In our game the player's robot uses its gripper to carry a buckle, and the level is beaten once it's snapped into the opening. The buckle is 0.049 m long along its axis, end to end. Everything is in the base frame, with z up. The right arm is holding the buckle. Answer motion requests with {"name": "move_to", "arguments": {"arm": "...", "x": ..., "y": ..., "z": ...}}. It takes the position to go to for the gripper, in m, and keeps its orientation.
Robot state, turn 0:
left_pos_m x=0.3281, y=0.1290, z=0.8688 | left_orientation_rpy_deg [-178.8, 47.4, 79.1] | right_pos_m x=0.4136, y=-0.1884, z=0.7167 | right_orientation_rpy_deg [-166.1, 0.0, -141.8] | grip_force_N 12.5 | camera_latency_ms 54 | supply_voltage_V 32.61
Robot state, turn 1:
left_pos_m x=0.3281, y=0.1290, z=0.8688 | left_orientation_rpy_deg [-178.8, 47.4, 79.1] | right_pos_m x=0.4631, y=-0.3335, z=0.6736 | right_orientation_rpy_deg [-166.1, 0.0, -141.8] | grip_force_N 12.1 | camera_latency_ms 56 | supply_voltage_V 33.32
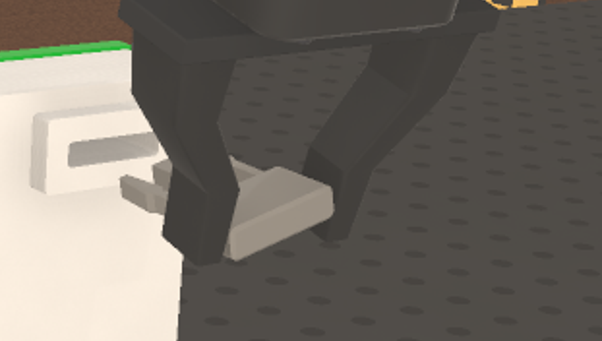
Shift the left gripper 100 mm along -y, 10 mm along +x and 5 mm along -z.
{"name": "move_to", "arguments": {"arm": "left", "x": 0.3381, "y": 0.0290, "z": 0.8638}}

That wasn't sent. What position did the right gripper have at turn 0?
x=0.4136, y=-0.1884, z=0.7167
